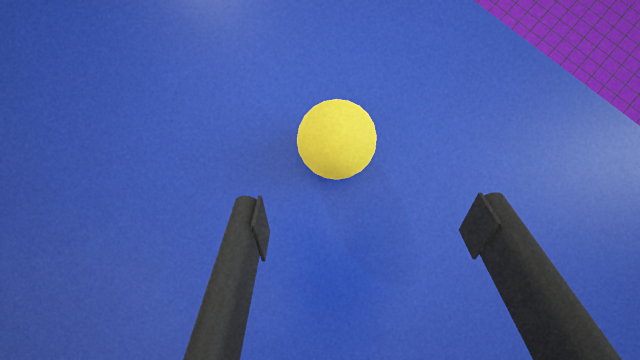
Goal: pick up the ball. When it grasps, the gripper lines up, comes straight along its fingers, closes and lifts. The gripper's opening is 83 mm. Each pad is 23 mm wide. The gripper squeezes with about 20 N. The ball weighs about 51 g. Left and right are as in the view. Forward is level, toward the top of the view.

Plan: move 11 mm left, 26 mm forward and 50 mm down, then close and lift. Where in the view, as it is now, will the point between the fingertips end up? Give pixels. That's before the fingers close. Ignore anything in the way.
(334, 172)

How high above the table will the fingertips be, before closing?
46 mm

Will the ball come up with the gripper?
No
